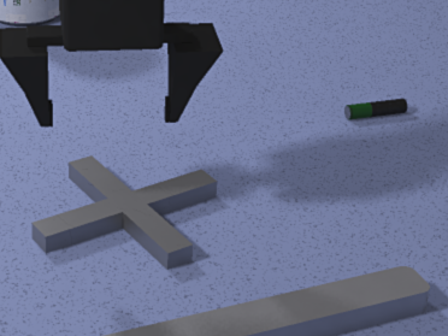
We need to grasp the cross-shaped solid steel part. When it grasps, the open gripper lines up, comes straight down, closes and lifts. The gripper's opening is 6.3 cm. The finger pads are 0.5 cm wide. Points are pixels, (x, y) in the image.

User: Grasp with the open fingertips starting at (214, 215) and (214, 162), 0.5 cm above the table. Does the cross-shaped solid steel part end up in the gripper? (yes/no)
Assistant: no
